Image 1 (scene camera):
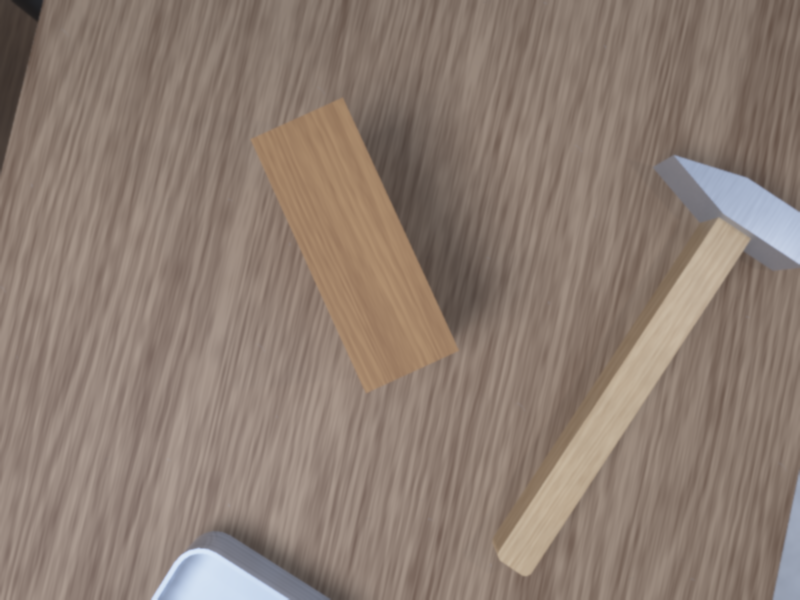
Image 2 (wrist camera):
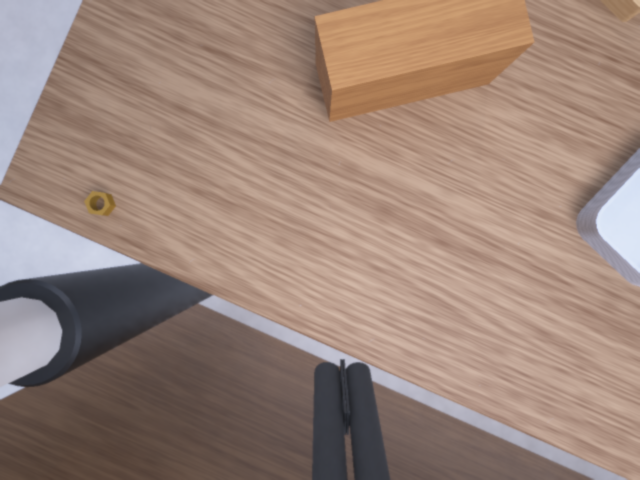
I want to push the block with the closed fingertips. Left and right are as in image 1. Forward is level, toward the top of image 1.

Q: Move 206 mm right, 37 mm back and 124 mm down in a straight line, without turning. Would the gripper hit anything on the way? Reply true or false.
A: true
